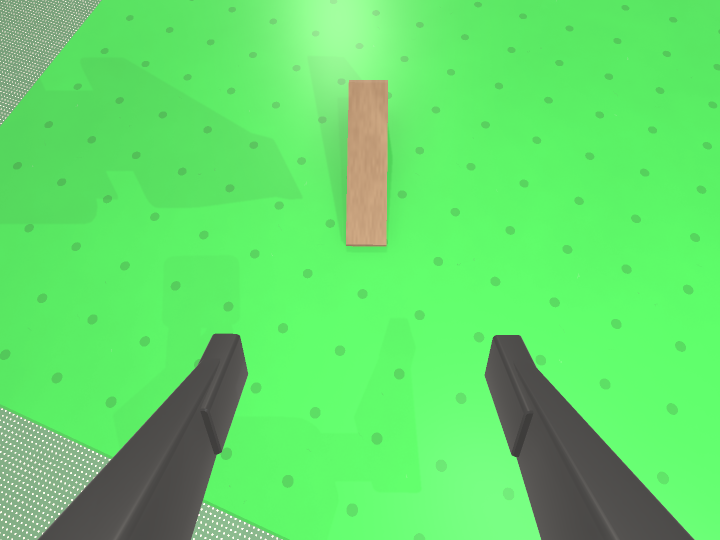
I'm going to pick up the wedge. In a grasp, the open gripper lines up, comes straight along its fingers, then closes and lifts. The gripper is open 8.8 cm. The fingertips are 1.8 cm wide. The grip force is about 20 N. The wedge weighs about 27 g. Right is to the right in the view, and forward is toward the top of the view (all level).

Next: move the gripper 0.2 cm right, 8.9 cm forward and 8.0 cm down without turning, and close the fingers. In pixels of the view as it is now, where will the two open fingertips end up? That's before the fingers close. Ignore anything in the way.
(298, 225) and (439, 225)

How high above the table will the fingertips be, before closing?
1.2 cm

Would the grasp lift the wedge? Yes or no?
No

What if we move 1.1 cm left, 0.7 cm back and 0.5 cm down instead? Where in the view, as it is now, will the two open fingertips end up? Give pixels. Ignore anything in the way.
(216, 376) and (454, 378)
